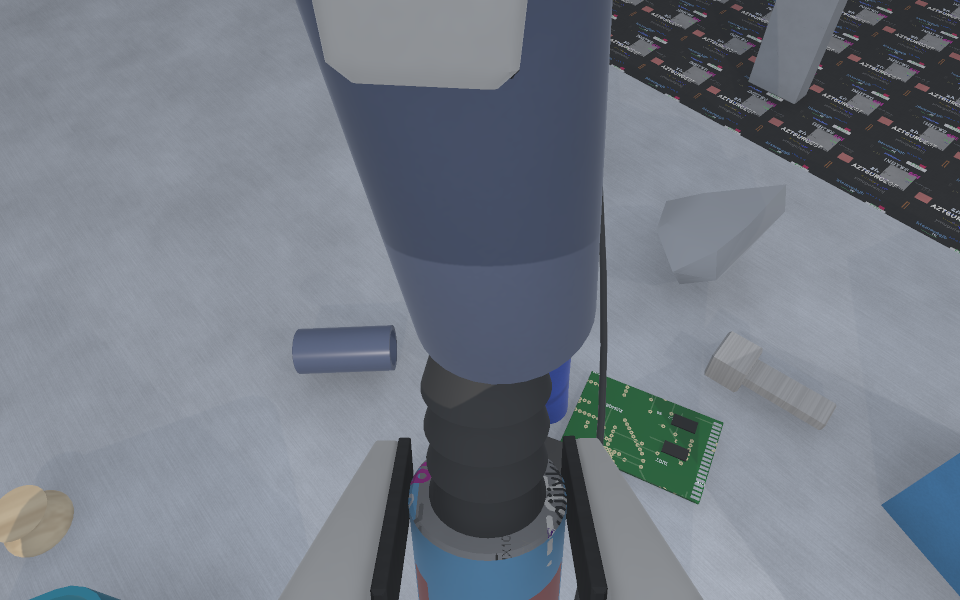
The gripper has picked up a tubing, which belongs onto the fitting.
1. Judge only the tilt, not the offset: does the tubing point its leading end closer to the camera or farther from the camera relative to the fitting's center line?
farther
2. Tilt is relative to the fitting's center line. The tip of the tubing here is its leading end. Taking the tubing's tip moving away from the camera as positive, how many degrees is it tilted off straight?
23°
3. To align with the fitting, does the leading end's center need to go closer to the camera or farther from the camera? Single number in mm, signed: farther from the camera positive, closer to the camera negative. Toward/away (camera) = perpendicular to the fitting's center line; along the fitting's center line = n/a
0
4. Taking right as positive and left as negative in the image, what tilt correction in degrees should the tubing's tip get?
-6°
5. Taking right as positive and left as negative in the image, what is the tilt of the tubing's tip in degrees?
6°
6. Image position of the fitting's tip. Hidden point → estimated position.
[485, 344]
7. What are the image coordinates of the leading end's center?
[503, 305]
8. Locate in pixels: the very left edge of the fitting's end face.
[432, 344]
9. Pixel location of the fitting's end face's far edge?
[486, 316]
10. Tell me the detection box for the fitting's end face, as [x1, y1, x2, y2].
[432, 316, 538, 377]
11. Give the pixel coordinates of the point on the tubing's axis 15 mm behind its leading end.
[490, 217]
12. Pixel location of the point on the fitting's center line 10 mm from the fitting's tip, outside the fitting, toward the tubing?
[484, 274]
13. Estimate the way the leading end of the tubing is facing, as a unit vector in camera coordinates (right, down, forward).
[0.12, 0.59, 0.80]
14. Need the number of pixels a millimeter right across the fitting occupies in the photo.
8.0
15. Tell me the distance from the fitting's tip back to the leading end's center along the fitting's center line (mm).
6
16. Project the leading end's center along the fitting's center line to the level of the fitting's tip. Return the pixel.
[503, 346]
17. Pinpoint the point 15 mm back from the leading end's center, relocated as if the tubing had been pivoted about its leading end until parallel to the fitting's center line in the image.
[504, 185]
